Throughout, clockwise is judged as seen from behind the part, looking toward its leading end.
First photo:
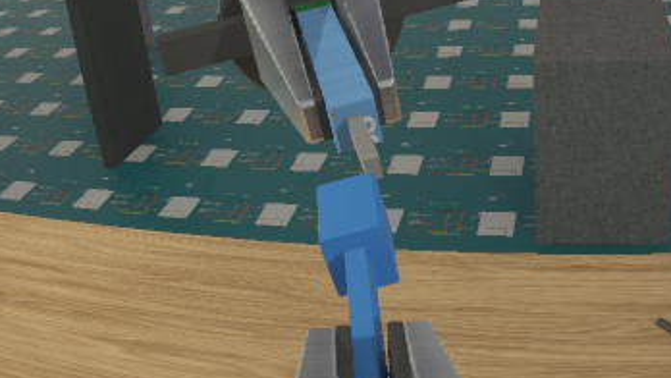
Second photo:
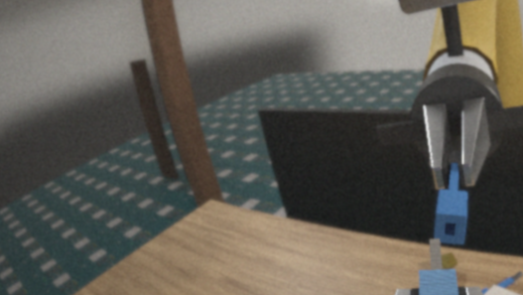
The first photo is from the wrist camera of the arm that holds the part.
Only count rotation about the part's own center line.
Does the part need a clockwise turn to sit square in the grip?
Yes

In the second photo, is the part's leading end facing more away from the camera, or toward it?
Toward
